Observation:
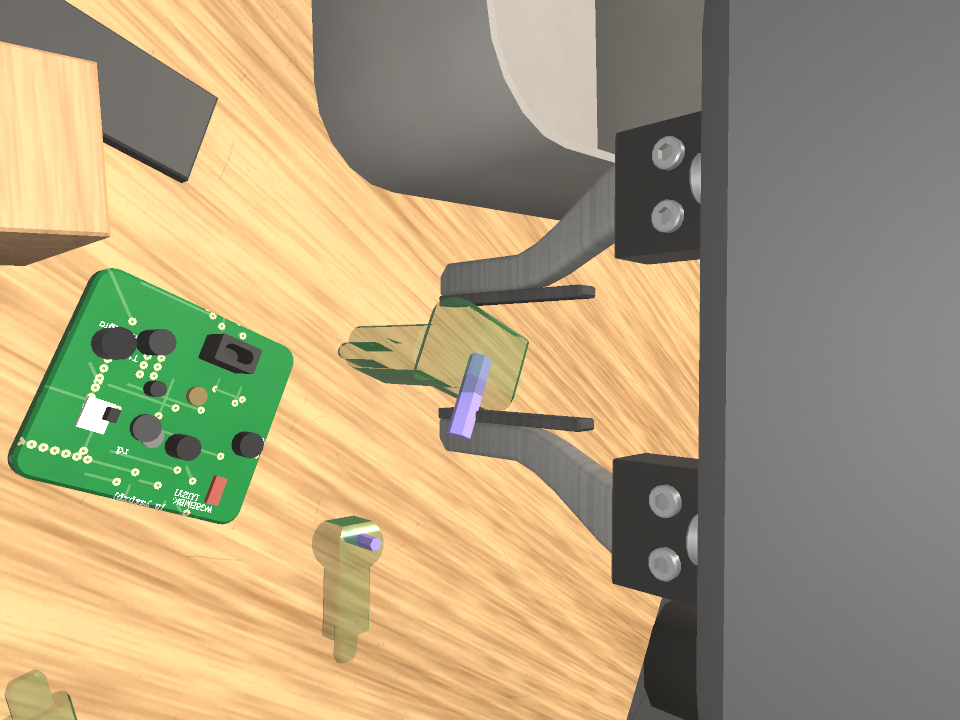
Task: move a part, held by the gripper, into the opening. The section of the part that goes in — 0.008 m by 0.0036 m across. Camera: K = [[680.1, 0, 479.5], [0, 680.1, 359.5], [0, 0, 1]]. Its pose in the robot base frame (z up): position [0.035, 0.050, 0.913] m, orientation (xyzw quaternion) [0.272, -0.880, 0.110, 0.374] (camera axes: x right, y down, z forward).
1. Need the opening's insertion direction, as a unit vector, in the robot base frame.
[0.00, 0.00, -1.00]

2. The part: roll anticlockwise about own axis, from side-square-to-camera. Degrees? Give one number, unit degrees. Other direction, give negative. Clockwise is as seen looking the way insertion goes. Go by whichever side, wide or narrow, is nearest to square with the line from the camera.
-22

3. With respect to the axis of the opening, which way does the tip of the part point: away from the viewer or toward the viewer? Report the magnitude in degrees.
0 degrees

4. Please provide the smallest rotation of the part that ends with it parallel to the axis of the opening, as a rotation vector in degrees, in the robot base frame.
[0, 0, 0]

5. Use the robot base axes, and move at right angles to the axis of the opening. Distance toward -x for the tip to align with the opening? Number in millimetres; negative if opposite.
0.1

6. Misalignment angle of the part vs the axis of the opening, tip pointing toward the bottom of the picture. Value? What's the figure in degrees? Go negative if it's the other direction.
0

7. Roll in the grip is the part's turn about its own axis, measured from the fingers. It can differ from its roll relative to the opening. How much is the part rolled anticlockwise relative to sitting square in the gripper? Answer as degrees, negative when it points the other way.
-22

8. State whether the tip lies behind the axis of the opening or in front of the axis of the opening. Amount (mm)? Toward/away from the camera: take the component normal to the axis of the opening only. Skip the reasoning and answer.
In front, 0.1 mm

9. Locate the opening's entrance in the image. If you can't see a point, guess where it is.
[239, 354]

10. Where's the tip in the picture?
[349, 354]

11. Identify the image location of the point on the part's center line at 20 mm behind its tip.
[410, 355]

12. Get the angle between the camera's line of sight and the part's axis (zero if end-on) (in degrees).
35 degrees

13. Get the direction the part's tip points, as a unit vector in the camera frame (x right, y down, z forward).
[-0.72, -0.01, 0.70]

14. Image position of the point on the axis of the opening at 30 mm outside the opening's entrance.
[300, 354]

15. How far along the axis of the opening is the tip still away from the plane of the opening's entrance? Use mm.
49.4 mm

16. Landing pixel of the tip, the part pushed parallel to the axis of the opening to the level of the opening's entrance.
[238, 354]

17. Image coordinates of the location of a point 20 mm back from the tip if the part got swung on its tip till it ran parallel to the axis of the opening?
[410, 355]
